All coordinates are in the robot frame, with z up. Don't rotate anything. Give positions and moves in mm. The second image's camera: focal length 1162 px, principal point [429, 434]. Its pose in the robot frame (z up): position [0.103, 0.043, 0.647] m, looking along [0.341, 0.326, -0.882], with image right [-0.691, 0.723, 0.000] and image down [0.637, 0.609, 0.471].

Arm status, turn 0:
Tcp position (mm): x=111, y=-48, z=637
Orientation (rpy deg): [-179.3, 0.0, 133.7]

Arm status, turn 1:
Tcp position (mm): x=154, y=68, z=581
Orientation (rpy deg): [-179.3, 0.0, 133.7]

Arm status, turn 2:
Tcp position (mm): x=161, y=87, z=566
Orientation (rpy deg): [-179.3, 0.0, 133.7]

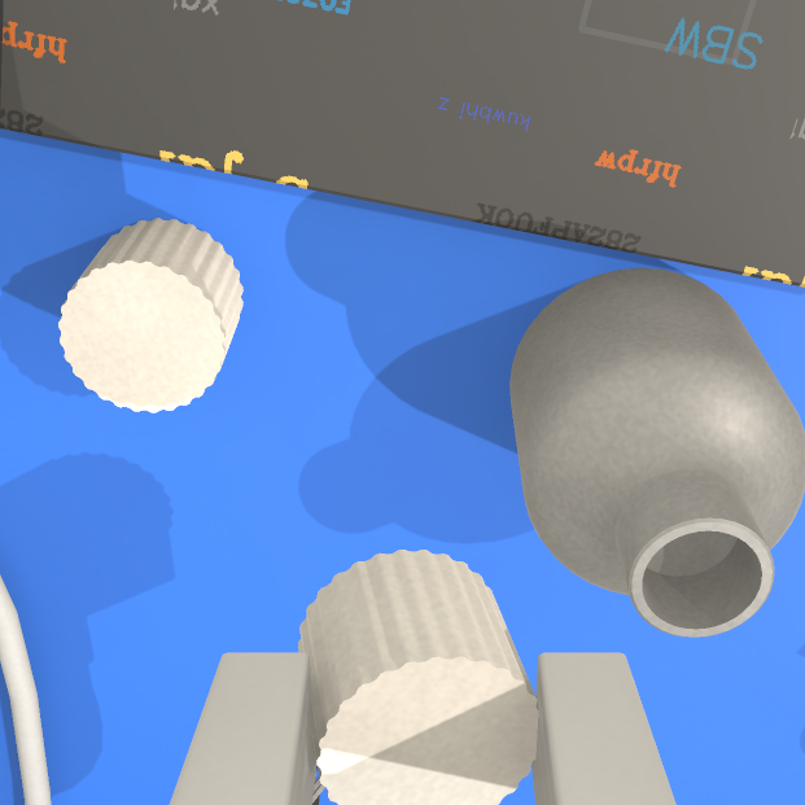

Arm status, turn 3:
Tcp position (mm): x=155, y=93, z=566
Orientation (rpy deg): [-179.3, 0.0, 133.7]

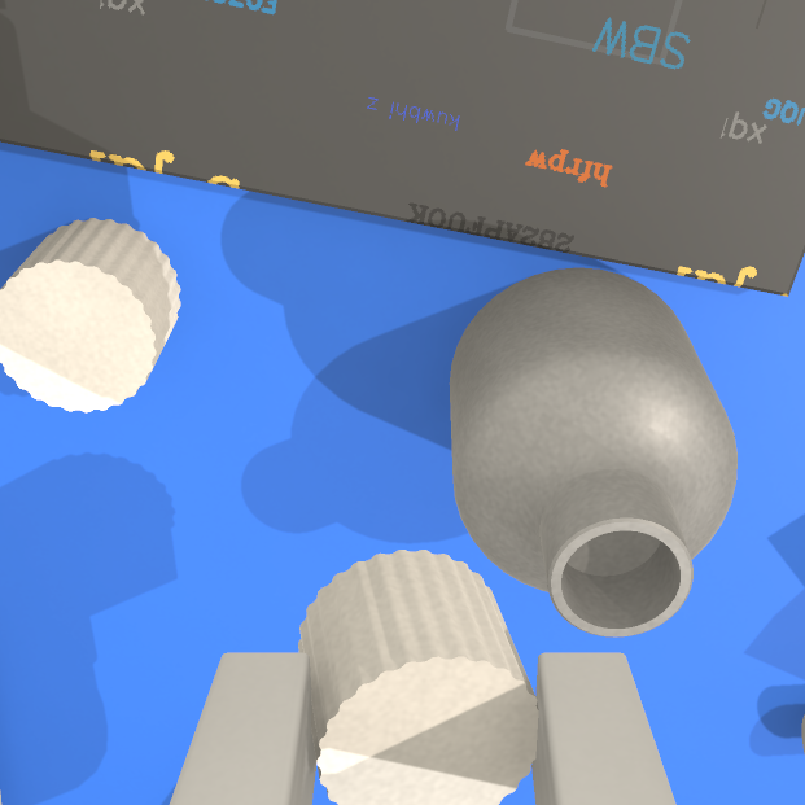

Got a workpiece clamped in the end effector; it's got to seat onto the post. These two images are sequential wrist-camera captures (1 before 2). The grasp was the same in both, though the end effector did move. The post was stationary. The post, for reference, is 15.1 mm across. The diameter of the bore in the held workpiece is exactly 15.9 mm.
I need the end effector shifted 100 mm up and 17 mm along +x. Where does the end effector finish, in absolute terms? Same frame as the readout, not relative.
x=172, y=93, z=666

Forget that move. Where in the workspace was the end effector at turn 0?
x=111, y=-48, z=637
